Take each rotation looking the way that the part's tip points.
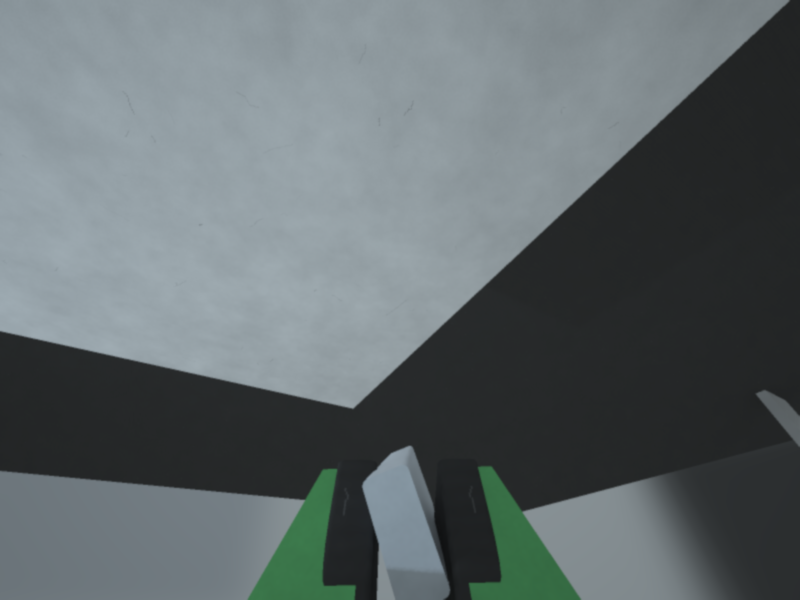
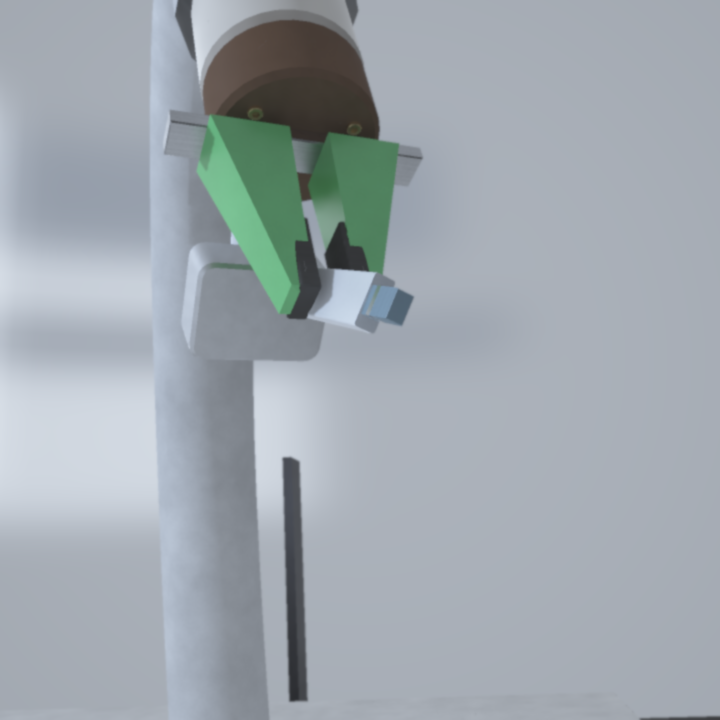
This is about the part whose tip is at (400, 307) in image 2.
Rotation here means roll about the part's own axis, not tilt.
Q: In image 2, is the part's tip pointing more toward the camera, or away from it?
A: Toward
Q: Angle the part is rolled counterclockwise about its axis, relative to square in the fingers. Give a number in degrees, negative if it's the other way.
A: 20
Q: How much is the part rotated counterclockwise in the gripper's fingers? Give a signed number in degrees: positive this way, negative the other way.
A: 20
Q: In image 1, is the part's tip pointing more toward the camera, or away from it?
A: Away
